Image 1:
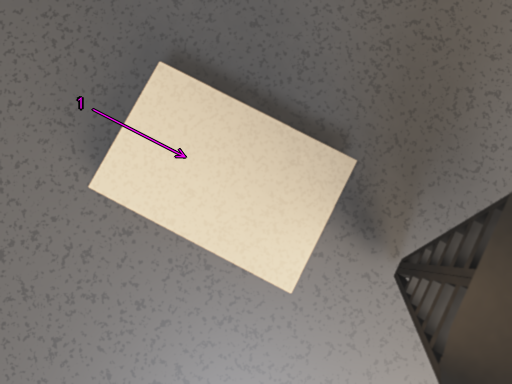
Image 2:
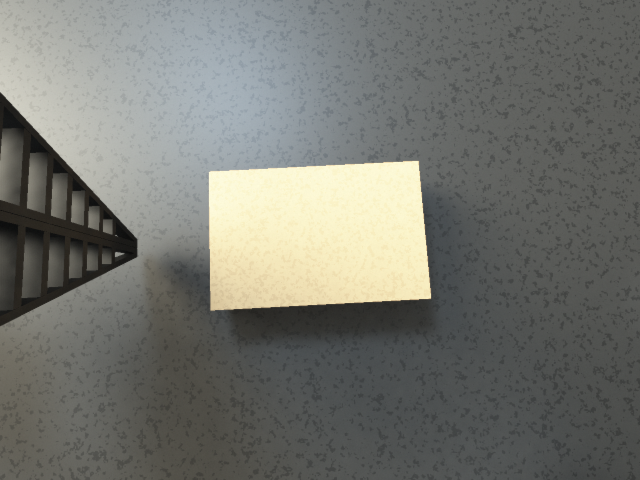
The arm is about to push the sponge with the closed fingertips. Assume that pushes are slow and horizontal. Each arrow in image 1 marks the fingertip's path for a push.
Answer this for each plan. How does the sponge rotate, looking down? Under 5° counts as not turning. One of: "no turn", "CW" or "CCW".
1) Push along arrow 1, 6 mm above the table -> no turn
